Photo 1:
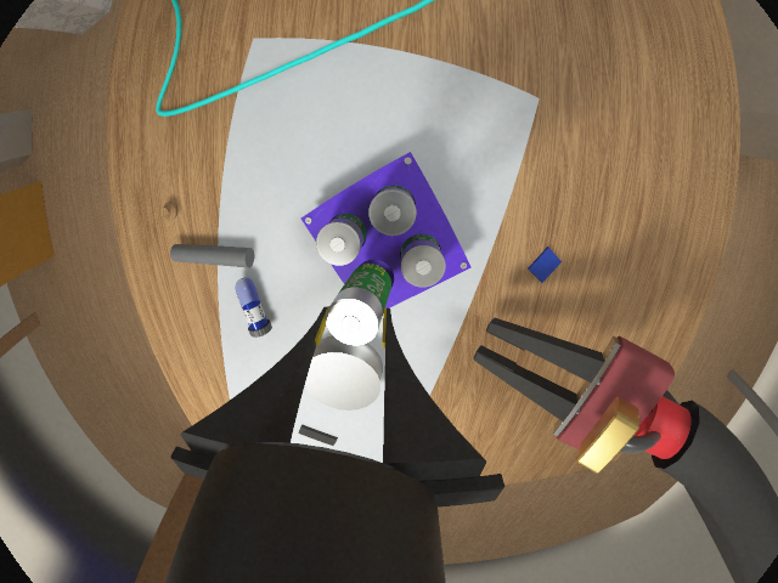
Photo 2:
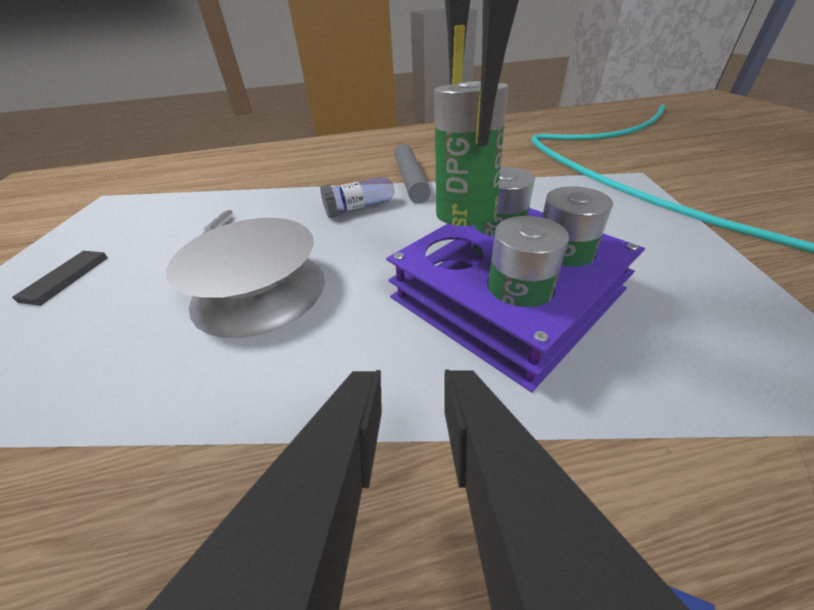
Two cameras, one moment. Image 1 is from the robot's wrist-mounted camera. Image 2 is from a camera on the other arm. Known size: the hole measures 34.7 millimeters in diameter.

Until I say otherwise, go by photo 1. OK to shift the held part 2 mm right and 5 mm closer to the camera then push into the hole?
Not yet. That move goes the wrong way. Tilt the held part's tail end 5 degrees right, pivoting on its tip. Move the held part 2 mm right and 5 mm farther from the camera. Then slide it straight in.
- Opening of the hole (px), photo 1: [374, 278]
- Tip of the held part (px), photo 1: [370, 283]
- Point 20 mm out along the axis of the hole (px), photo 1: [371, 287]
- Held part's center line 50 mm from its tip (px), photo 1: [355, 314]
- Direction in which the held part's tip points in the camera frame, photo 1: [0.12, -0.41, 0.90]
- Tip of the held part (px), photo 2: [465, 214]
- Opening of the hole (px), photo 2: [454, 252]
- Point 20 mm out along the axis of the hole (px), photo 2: [455, 222]
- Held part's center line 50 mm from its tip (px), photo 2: [469, 113]
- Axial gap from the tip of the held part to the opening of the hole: 24 mm
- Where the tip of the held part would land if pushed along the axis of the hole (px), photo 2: [463, 250]
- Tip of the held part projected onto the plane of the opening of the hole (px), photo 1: [373, 272]

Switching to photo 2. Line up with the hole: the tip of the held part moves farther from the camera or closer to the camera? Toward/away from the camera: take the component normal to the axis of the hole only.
Closer
